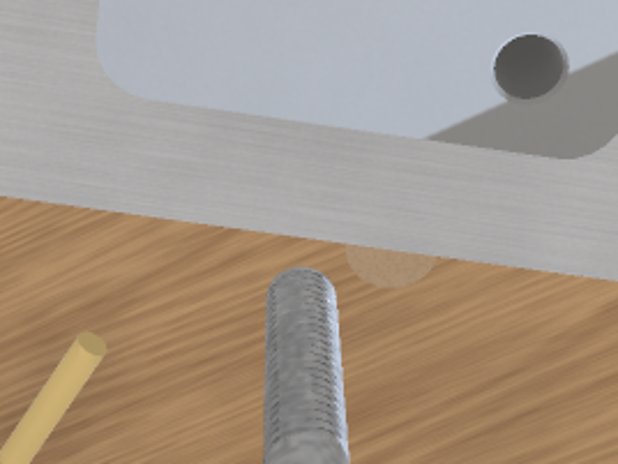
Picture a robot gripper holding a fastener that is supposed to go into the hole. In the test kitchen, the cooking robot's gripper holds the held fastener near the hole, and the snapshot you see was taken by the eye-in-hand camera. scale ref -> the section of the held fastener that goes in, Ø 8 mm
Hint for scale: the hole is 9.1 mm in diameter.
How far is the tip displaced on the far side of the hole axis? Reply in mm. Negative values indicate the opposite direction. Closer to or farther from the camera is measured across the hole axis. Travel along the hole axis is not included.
9
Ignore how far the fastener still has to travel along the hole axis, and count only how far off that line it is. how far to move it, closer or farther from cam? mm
closer, 9 mm
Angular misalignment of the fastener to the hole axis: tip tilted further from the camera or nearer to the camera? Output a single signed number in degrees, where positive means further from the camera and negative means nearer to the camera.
1
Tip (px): (301, 295)
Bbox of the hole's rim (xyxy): [494, 36, 564, 100]
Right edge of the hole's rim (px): (564, 62)
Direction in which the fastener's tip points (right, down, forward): [-0.03, -0.39, 0.92]
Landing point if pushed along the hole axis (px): (300, 174)
